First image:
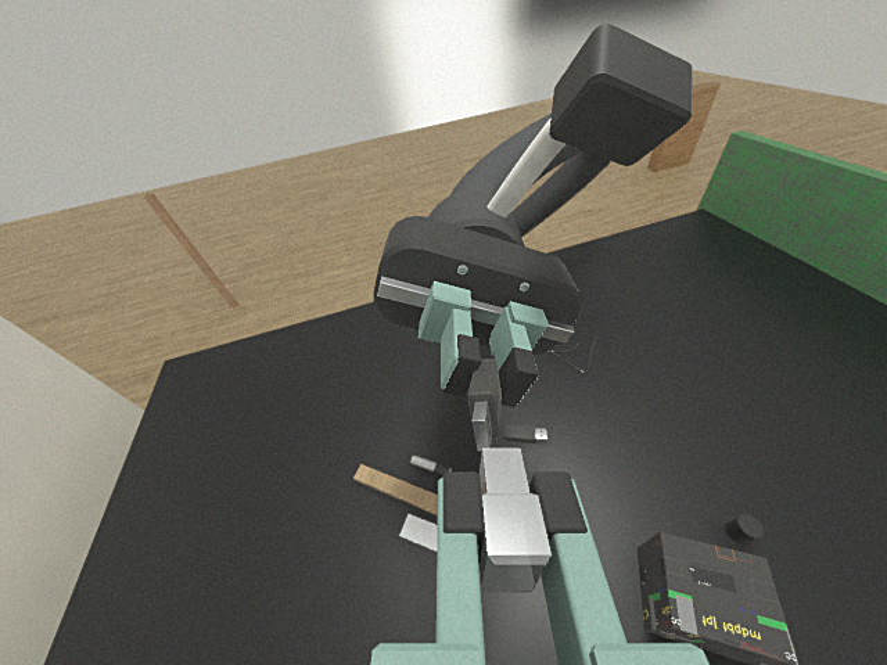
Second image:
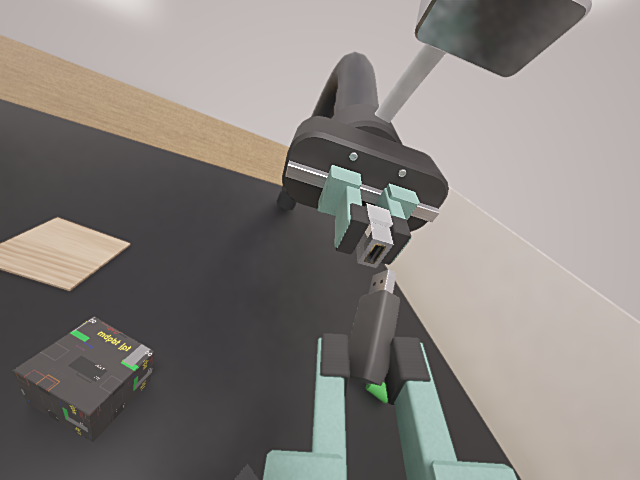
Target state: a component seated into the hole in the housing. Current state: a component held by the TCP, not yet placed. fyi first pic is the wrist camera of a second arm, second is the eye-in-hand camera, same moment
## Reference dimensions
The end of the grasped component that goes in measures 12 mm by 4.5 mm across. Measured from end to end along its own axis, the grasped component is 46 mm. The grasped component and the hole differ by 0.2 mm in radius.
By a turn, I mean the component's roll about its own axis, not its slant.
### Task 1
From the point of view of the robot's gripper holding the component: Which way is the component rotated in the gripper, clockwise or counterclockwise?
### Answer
clockwise
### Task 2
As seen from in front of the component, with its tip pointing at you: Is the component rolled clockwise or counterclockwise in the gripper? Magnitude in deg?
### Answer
28° counterclockwise
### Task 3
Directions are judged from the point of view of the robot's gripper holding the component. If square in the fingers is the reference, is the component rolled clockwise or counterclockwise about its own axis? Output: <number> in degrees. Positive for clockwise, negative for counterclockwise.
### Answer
28
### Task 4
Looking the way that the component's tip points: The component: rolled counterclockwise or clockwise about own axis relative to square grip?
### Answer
clockwise
